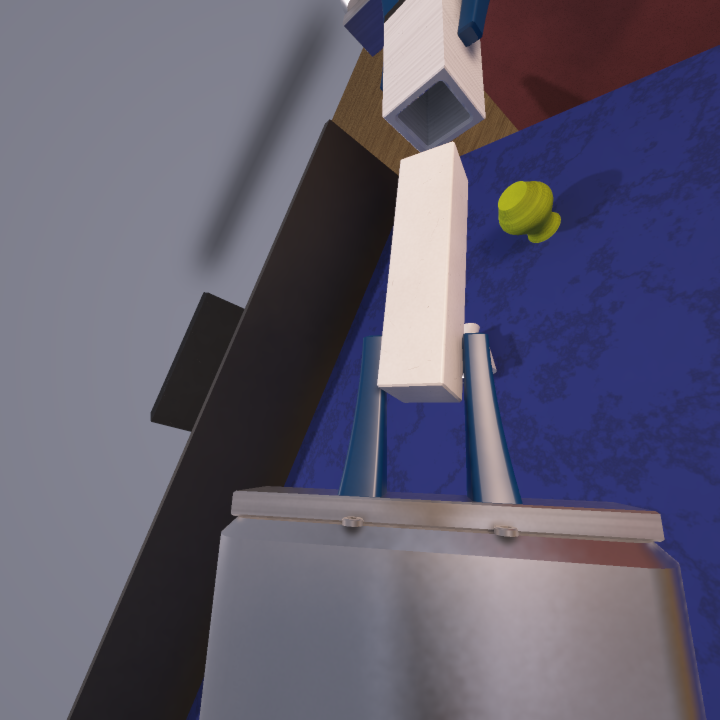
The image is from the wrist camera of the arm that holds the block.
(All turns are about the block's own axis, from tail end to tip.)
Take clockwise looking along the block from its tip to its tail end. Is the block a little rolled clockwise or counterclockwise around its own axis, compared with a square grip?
Clockwise
